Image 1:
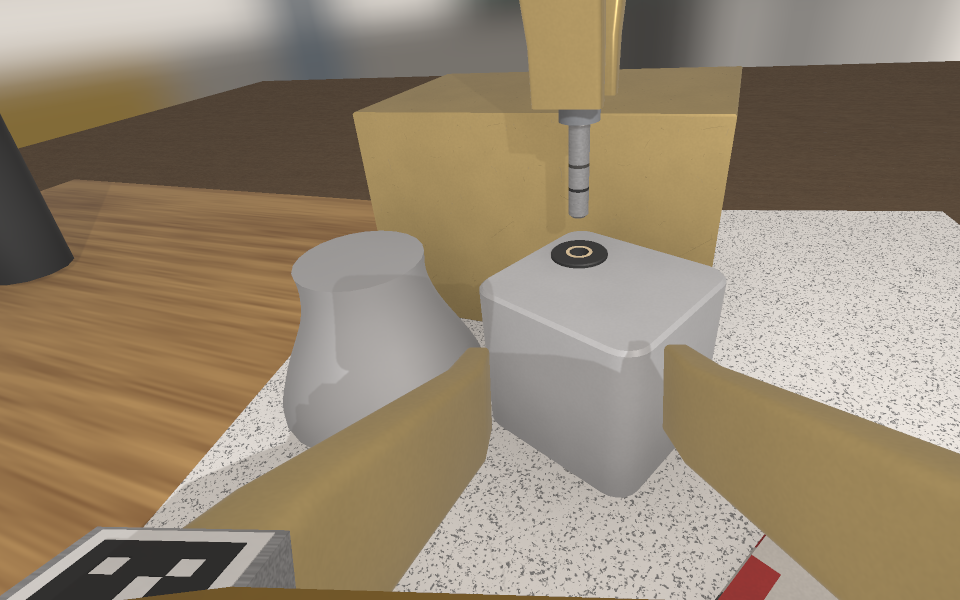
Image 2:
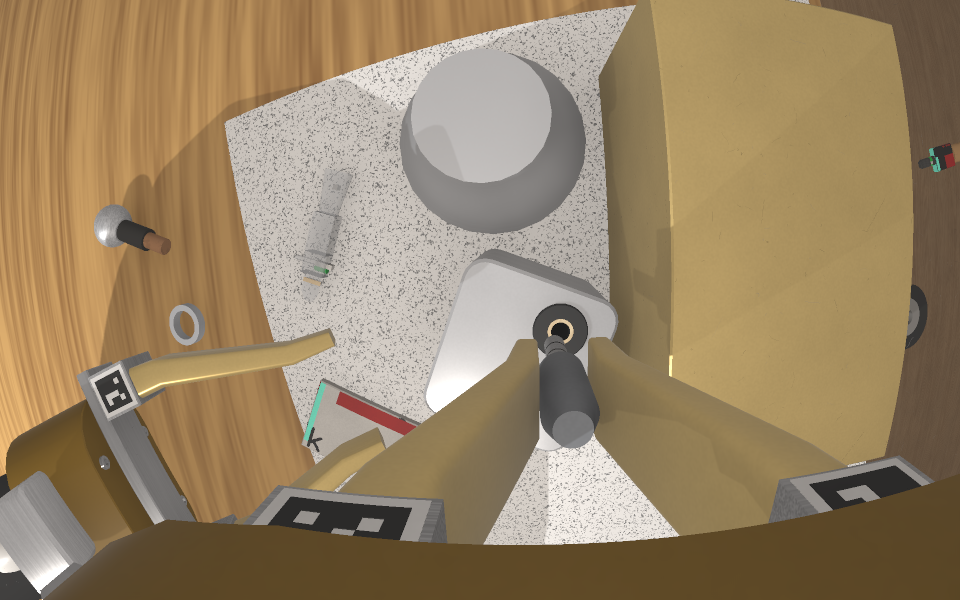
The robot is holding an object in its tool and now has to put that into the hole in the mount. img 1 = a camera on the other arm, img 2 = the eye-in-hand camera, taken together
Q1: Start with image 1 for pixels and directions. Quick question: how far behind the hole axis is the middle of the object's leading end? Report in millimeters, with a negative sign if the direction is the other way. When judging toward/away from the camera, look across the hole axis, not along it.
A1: -3.1

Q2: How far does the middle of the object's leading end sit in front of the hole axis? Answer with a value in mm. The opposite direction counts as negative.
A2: 3.1

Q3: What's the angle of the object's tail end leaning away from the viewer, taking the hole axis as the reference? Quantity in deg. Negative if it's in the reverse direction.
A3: 0
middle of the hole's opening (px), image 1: [579, 251]
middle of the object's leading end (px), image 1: [578, 215]
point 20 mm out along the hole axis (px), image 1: [579, 196]
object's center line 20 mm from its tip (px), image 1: [579, 154]
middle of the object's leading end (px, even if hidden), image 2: [554, 344]
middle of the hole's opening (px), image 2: [560, 331]
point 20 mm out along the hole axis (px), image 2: [565, 347]
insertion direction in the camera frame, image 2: [0.09, -0.17, 0.98]
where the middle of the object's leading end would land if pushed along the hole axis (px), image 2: [551, 333]
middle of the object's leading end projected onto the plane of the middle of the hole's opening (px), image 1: [578, 255]

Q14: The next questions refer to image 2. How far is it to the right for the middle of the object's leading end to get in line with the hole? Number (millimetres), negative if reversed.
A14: 3.1

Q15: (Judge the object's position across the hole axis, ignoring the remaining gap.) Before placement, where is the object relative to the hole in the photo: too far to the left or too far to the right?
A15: It's too far to the left.
